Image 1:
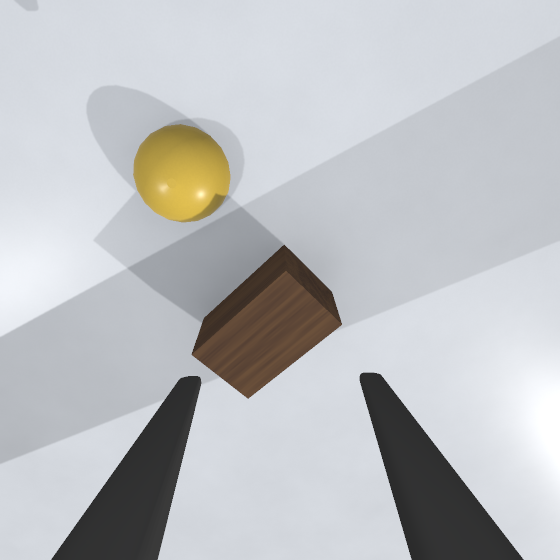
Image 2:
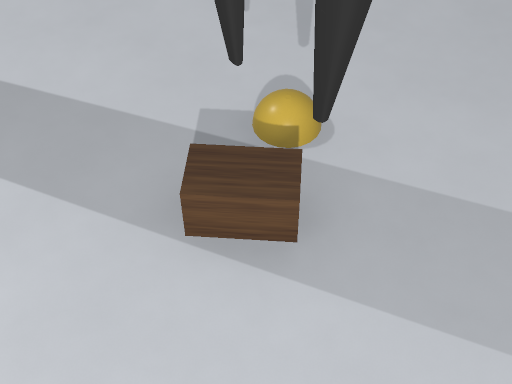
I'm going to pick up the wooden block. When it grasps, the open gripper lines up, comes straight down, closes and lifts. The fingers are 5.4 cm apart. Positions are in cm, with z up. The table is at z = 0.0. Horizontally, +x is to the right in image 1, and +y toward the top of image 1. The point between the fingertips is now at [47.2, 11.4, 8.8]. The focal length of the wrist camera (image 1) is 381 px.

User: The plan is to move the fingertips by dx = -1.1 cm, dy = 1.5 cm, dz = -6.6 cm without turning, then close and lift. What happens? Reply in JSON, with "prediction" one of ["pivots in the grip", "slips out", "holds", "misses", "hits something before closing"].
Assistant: {"prediction": "slips out"}
